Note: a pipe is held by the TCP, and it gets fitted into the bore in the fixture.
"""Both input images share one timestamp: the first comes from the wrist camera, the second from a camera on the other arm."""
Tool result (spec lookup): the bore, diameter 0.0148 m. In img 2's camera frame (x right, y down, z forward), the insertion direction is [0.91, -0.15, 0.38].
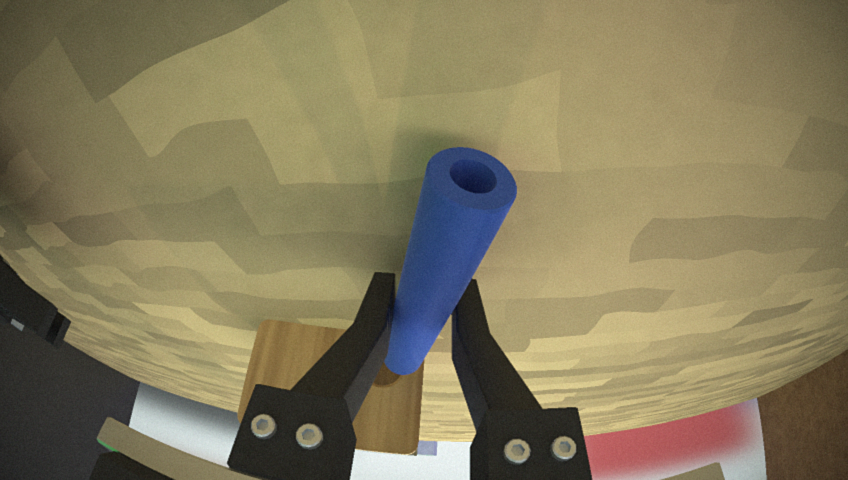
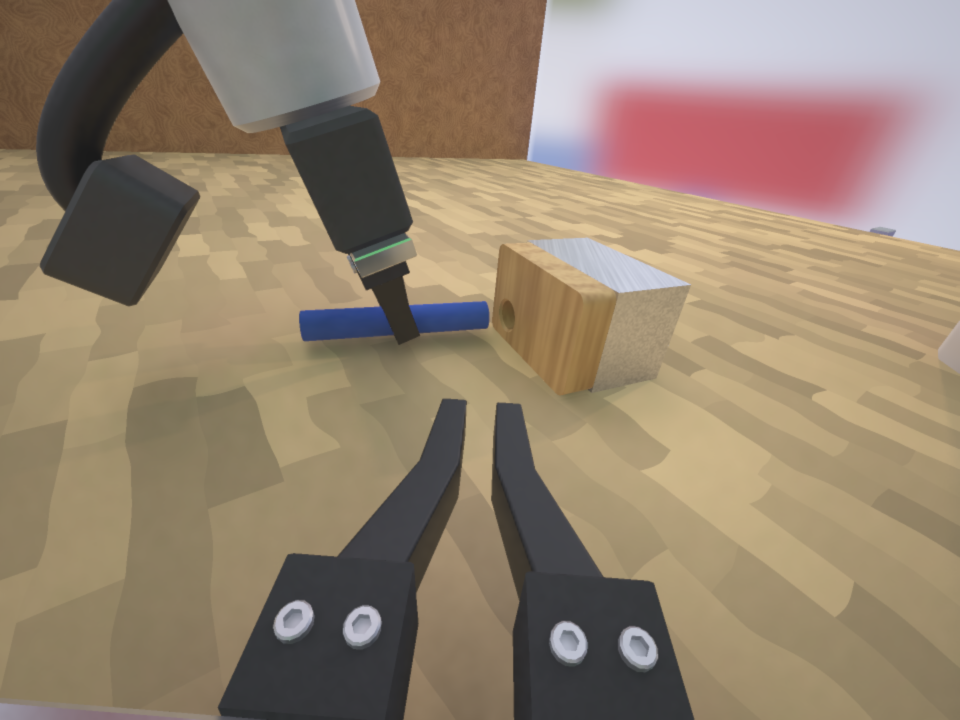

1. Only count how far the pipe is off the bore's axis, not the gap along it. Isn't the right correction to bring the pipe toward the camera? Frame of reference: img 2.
Yes

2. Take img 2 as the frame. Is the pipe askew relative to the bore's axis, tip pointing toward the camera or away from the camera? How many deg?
Toward, 7 degrees

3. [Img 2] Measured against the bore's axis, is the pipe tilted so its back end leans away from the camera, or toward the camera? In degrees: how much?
Away, 7 degrees

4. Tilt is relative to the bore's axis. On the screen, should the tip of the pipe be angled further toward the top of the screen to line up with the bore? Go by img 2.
Yes

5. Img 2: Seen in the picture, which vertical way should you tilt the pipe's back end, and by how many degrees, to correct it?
Down, 3°

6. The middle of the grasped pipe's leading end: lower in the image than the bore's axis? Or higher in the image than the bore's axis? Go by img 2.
Higher

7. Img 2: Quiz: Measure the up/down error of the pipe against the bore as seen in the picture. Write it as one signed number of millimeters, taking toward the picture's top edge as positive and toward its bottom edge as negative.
+2 mm

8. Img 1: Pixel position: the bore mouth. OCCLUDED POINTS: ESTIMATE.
(383,366)

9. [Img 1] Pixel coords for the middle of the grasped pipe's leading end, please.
(402,356)

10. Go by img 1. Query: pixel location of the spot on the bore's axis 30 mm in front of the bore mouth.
(375,339)

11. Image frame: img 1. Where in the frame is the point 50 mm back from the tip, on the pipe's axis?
(428,293)

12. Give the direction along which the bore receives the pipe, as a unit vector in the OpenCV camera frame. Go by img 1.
[-0.03, 0.59, 0.81]

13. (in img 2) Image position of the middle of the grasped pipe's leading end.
(485,315)

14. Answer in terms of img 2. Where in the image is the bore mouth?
(506,315)

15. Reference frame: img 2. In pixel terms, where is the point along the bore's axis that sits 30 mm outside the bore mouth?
(450,322)

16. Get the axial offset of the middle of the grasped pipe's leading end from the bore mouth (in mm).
8 mm

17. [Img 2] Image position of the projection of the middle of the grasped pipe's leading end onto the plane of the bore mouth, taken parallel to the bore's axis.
(499,313)

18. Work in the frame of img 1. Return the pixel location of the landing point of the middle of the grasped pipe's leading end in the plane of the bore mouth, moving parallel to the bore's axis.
(403,362)

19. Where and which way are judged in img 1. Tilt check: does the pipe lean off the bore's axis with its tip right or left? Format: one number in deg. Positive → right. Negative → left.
-8

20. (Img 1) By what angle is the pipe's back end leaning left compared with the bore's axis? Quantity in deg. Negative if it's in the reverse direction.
-8
